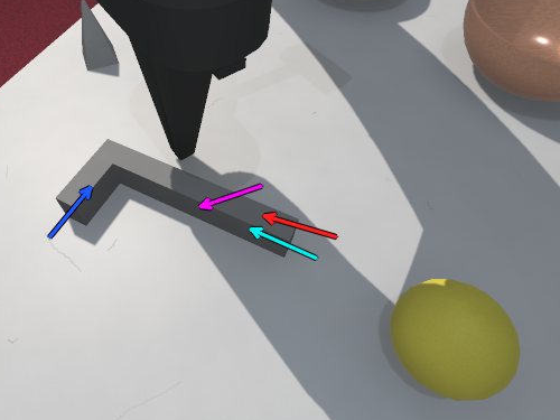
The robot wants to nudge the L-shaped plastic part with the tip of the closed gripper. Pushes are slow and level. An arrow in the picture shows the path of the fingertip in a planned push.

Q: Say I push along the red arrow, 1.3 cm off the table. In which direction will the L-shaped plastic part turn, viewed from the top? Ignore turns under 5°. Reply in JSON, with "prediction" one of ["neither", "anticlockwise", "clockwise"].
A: {"prediction": "neither"}
